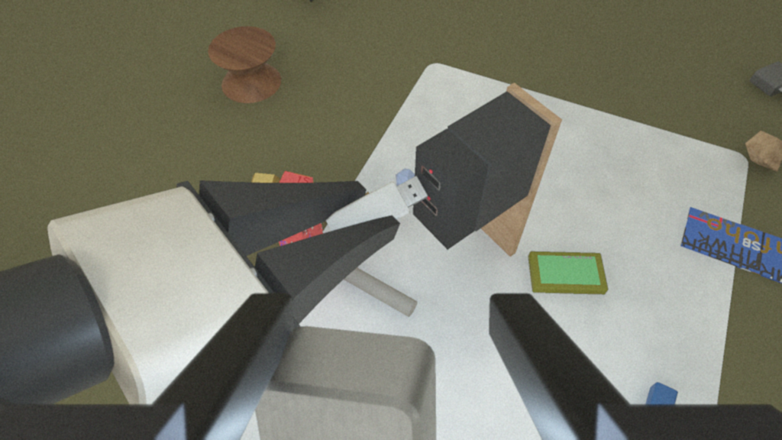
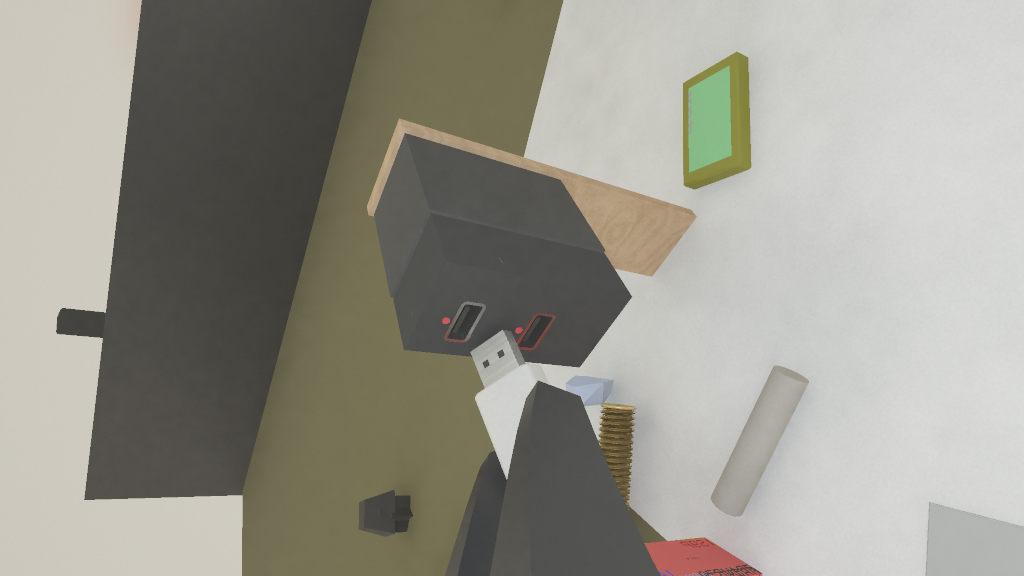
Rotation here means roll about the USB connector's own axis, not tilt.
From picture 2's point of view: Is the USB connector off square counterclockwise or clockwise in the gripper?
clockwise
